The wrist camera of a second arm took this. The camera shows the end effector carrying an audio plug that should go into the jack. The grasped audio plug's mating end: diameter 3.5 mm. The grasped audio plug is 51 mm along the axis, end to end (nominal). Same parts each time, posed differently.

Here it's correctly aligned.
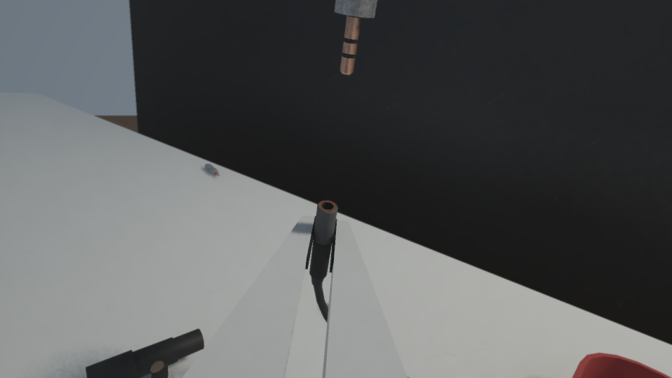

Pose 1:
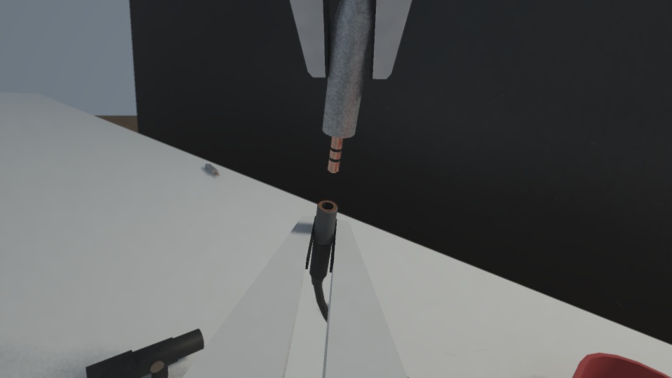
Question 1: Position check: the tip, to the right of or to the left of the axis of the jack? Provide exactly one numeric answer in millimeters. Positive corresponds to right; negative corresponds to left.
0.2
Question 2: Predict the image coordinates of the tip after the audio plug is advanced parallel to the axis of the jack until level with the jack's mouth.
x=328, y=203

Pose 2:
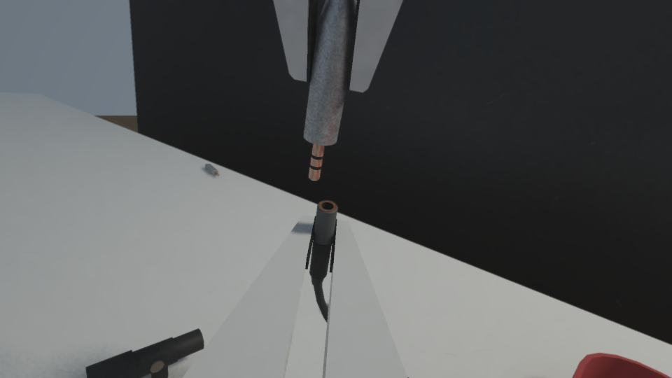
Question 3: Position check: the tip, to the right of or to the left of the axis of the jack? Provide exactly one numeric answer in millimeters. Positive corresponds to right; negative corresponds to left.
-5.6
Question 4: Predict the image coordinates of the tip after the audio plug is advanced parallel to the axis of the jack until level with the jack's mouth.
x=310, y=208

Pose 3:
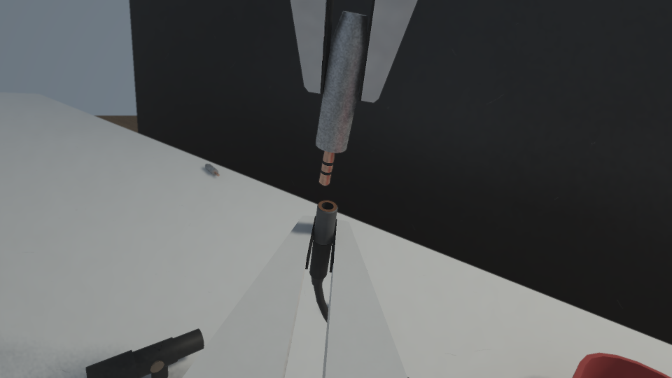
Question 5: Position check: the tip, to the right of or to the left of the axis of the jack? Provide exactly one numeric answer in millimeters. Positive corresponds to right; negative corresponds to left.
-2.2
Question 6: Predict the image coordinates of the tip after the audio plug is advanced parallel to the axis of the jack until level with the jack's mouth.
x=321, y=201

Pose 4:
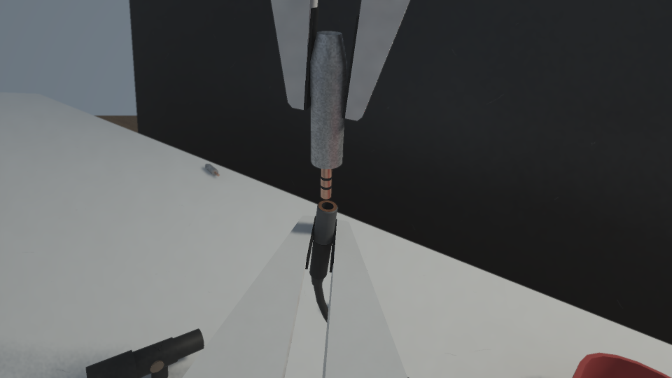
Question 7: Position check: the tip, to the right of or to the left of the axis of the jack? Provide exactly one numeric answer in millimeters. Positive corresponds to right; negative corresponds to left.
-0.9
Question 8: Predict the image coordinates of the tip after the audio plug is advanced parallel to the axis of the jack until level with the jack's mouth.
x=325, y=204

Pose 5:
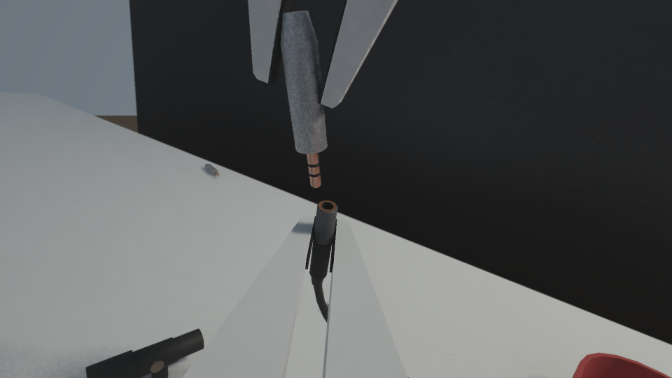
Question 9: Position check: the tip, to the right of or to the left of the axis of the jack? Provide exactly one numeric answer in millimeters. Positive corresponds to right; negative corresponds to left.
-4.7
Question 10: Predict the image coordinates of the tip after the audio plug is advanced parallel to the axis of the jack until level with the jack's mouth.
x=314, y=202
